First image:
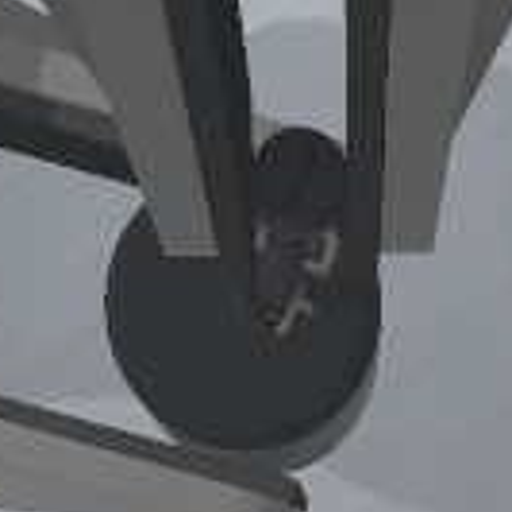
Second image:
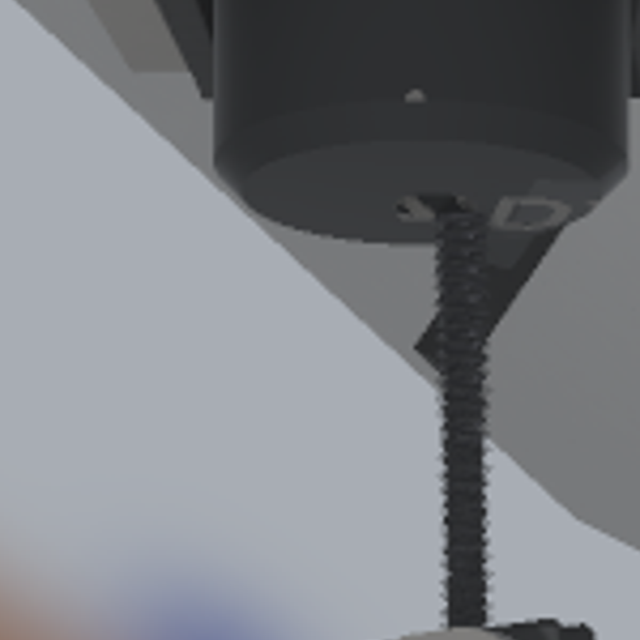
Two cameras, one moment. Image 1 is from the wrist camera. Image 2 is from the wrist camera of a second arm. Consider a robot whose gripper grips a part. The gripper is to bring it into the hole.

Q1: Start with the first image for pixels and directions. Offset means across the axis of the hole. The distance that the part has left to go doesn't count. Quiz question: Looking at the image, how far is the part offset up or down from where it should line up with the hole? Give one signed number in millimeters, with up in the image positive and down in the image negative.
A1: +1.0 mm
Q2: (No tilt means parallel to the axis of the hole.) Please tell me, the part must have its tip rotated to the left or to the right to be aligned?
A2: To the right.
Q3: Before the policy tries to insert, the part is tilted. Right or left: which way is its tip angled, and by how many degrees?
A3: Left, 6 degrees
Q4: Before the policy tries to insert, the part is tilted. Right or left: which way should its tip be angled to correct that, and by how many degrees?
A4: Right, 6 degrees
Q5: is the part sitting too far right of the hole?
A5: yes
